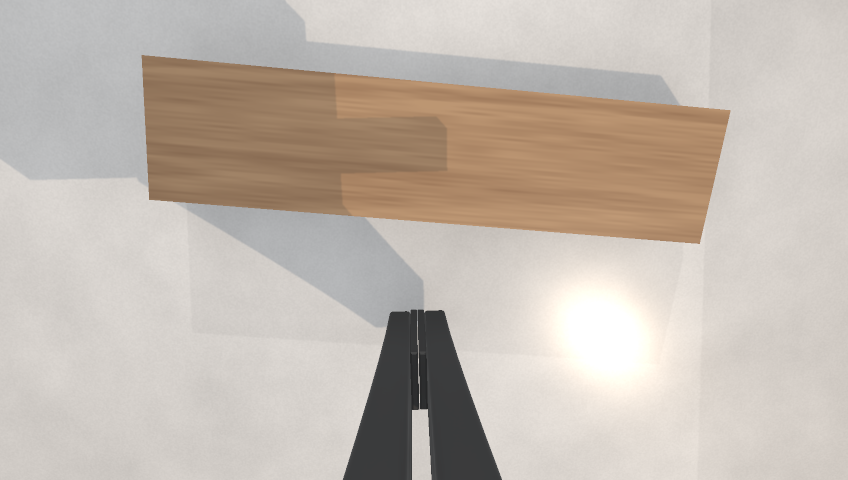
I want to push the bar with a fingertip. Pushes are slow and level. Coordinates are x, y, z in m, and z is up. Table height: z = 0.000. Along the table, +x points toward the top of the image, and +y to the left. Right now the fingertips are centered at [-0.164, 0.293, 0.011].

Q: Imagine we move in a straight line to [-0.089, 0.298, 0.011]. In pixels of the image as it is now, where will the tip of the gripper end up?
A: [401, 81]

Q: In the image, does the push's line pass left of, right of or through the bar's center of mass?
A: Left of it

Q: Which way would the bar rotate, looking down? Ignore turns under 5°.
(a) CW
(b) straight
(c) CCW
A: a
